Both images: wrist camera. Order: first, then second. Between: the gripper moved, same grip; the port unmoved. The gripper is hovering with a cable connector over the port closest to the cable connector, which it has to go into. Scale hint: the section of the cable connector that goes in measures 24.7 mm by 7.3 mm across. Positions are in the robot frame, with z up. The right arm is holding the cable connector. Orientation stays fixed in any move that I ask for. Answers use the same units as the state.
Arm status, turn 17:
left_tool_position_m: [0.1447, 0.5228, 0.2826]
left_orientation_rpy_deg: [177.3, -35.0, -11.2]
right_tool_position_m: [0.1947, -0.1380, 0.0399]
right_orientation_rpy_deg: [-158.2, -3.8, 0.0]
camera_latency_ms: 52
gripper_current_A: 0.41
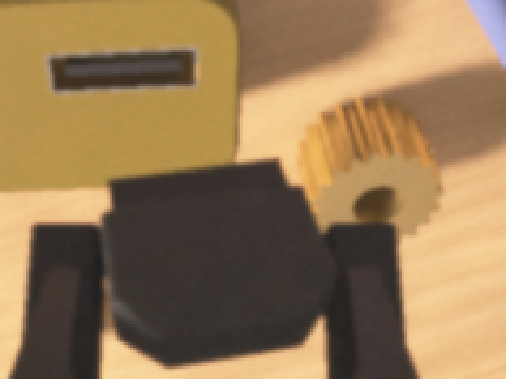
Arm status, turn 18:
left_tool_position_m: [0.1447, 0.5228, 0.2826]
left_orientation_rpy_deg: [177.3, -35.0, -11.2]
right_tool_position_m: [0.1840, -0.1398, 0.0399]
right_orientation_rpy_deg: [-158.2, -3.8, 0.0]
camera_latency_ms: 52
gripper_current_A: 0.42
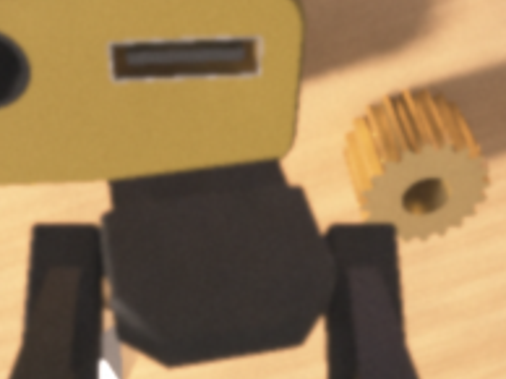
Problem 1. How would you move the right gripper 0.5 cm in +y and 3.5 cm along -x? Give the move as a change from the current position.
[-0.0350, 0.0050, 0.0000]
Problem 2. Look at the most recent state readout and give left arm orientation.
[177.3, -35.0, -11.2]
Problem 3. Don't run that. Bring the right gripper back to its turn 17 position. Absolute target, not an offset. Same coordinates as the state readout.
[0.1947, -0.1380, 0.0399]
